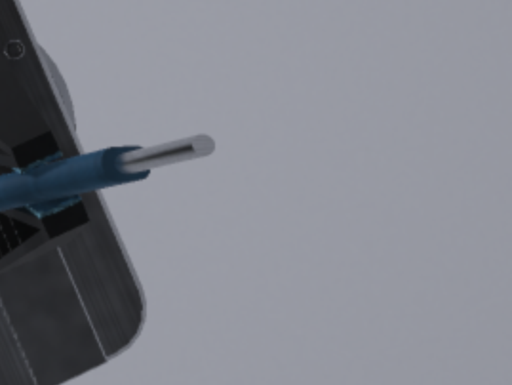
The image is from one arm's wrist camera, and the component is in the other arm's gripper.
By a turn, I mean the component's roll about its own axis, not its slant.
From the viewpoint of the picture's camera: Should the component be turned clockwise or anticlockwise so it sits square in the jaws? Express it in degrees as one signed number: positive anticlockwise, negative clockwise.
19
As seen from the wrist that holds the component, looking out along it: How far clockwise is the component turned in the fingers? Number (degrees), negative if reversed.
-19
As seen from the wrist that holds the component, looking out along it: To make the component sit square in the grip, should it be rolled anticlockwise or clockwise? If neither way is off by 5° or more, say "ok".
Clockwise
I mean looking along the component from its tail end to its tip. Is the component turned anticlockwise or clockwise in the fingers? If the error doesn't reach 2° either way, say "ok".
Anticlockwise
